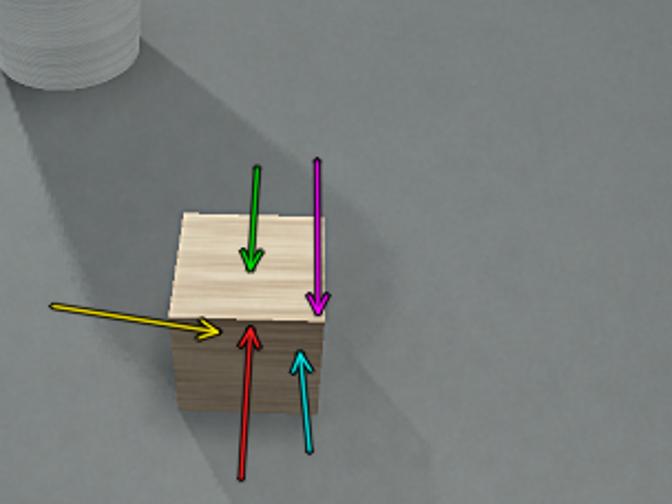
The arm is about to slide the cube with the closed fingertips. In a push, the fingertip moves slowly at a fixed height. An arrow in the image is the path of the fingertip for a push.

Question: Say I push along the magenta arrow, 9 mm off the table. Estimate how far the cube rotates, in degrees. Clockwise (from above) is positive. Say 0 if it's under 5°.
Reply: 41
